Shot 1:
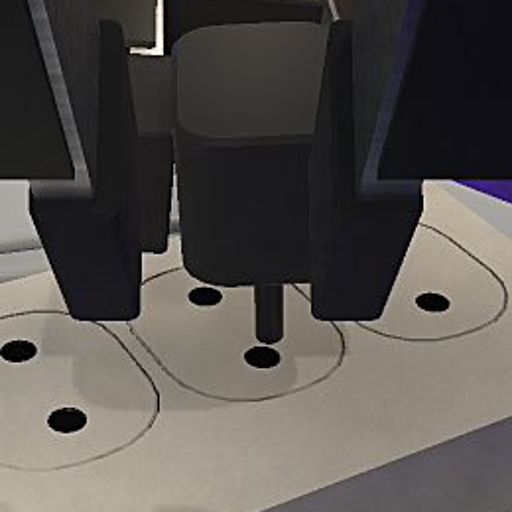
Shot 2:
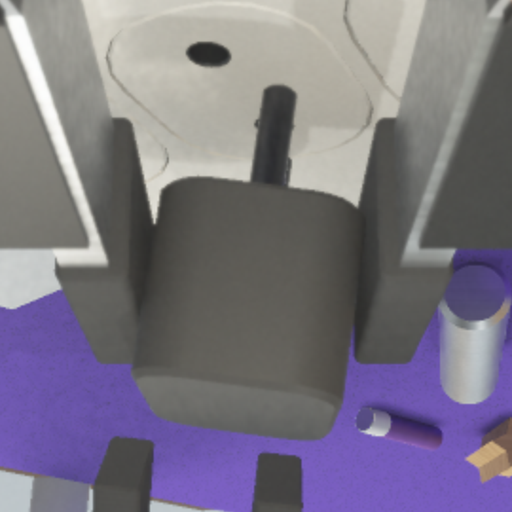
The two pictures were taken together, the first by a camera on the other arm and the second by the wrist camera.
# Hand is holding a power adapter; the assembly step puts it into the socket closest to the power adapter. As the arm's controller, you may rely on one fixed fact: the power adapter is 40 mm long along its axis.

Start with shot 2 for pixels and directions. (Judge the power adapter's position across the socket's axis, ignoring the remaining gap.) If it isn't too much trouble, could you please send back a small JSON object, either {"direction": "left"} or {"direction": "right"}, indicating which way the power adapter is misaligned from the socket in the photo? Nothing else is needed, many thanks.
{"direction": "right"}
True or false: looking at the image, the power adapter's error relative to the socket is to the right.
True
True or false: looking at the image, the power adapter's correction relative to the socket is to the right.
False
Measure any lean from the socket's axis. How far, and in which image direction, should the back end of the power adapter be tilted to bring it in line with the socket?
4° to the right
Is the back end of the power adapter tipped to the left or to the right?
left
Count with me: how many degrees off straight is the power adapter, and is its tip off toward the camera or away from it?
3 degrees, toward the camera.
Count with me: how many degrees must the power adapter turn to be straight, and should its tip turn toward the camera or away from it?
3 degrees, away from the camera.
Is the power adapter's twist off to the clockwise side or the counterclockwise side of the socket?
clockwise
